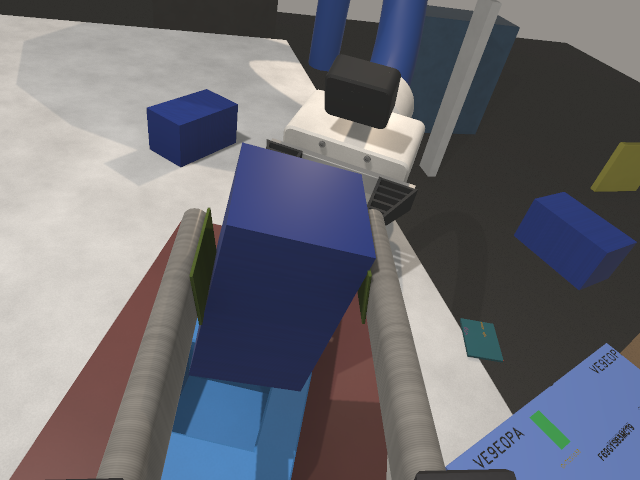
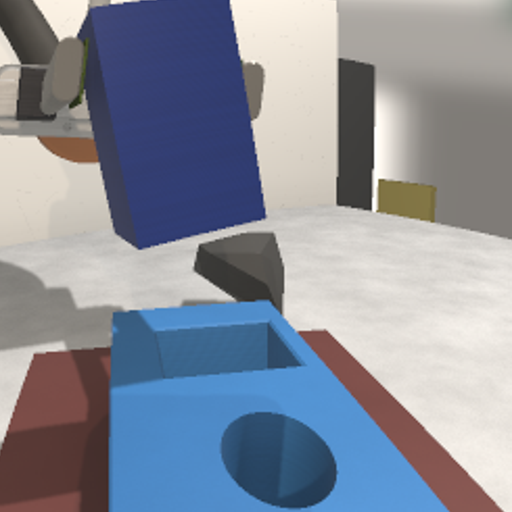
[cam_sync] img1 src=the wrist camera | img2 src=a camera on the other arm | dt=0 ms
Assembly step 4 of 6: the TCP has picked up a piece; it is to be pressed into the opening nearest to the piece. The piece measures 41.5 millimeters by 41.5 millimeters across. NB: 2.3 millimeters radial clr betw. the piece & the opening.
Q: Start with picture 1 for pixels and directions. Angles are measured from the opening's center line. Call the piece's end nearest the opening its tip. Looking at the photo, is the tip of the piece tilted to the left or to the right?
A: To the left.
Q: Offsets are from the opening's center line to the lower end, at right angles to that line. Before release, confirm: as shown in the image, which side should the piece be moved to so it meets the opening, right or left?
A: Left
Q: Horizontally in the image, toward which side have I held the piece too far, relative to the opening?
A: The right.
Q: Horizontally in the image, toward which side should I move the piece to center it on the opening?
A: The left.
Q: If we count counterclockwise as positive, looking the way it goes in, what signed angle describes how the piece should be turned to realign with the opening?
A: -11°
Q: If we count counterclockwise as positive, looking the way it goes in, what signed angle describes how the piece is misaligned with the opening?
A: 11°
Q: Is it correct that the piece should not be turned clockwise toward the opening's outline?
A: No
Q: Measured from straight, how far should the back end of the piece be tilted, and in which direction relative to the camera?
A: 2°, away from the camera
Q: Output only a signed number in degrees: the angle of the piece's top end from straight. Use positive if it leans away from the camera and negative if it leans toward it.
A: -2
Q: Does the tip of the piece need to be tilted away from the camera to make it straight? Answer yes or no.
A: no
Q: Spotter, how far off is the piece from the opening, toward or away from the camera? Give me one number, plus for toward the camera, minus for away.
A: +3 mm
